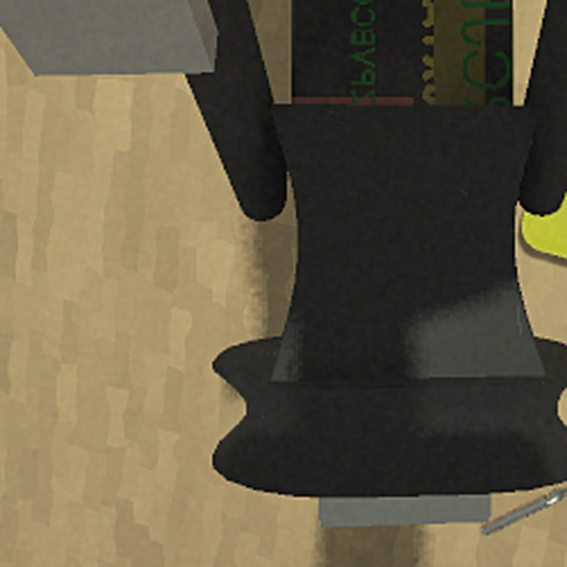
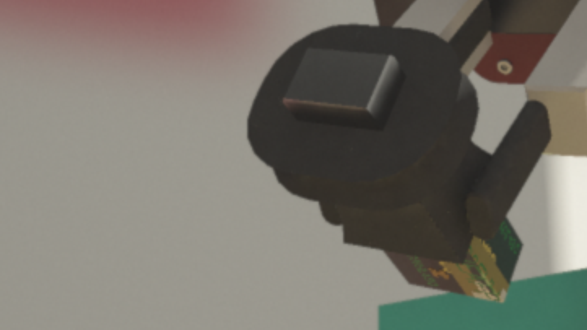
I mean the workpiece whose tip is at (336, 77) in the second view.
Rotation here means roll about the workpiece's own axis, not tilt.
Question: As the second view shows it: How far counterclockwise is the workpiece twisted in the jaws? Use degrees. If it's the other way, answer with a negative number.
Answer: -4

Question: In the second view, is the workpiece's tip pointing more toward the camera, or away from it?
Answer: Toward
